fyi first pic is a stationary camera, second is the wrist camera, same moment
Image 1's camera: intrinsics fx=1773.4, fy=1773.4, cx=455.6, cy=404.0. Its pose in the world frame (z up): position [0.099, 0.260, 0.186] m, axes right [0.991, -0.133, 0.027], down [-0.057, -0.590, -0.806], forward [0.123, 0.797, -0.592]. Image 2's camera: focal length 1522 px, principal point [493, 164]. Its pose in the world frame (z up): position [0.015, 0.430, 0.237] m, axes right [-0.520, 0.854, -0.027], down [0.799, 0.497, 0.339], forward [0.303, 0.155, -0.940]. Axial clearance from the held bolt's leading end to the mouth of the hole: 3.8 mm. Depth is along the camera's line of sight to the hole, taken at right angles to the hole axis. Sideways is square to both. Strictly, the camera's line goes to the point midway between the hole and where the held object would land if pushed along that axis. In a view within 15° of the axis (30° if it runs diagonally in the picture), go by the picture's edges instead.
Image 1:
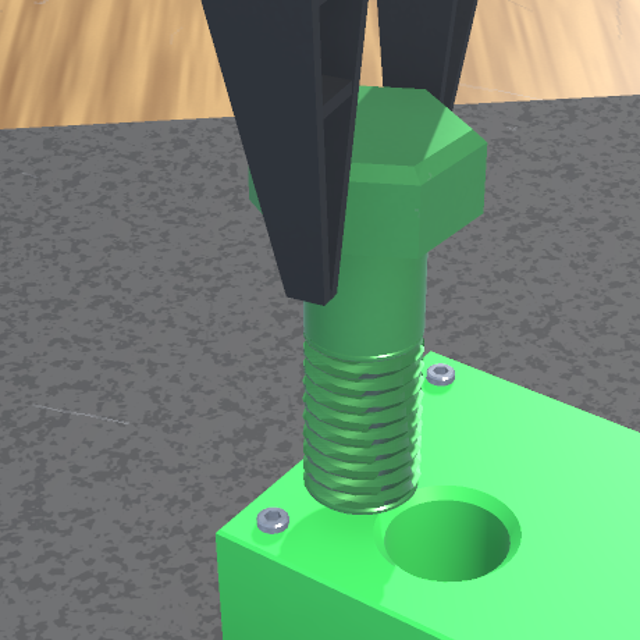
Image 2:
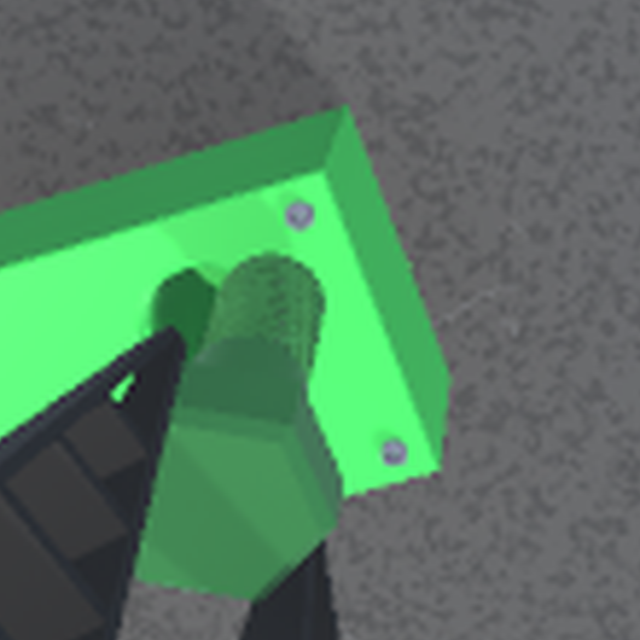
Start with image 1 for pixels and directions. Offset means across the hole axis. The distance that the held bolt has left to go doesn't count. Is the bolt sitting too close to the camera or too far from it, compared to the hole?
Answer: Too far

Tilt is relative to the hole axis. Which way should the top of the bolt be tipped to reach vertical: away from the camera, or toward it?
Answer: toward

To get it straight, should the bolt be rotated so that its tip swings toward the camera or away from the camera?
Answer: Away from the camera

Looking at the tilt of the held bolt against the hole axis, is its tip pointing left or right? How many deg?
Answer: left, 1°
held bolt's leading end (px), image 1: [361, 482]
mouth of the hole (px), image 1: [447, 532]
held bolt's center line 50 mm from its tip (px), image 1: [367, 146]
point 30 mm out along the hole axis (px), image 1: [453, 348]
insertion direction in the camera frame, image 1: [-0.03, 0.81, 0.59]
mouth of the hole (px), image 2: [202, 322]
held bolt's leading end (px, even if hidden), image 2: [273, 299]
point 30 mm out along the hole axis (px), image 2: [155, 422]
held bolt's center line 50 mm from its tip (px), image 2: [215, 498]
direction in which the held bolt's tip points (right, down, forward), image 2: [0.00, -0.38, 0.93]
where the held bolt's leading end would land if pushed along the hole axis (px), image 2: [277, 289]
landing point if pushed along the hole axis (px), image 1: [361, 504]

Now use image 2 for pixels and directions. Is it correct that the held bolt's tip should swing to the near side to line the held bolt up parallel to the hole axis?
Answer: no

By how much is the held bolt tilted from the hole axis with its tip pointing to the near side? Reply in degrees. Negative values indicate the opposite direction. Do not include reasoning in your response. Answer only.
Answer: 2
